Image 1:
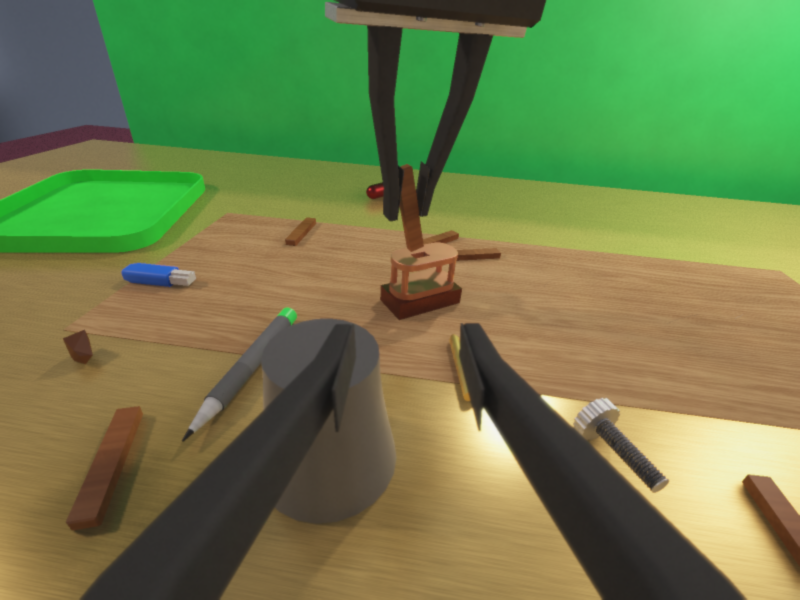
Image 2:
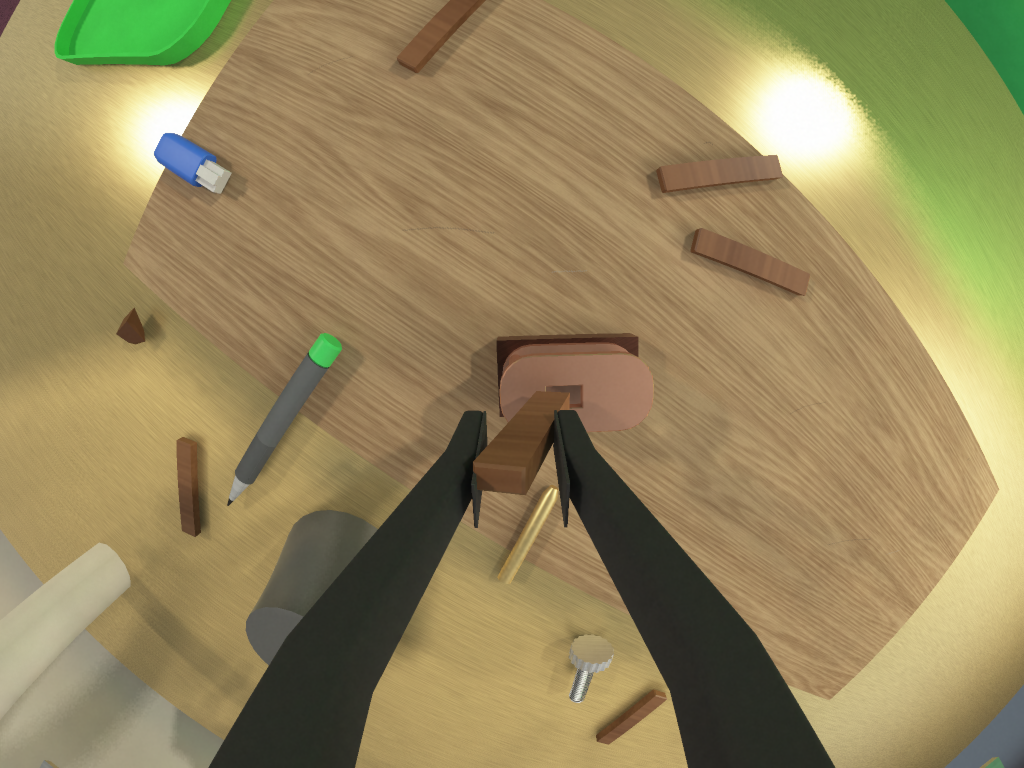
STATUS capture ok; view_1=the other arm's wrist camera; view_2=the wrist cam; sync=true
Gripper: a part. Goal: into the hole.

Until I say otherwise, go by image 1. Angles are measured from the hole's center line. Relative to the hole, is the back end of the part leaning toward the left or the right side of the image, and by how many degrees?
Toward the left side, 11.7 degrees
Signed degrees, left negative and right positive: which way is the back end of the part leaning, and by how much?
-11.7°
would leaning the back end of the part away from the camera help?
yes
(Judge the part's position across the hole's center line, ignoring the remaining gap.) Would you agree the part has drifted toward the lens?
Yes
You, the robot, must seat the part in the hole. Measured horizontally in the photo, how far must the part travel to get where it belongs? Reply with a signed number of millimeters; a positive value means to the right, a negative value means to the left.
+3.7 mm
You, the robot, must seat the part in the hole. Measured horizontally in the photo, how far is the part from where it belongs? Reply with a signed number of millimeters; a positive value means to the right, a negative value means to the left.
-3.7 mm
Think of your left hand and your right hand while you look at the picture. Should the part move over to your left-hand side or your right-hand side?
It should move over to the right-hand side.
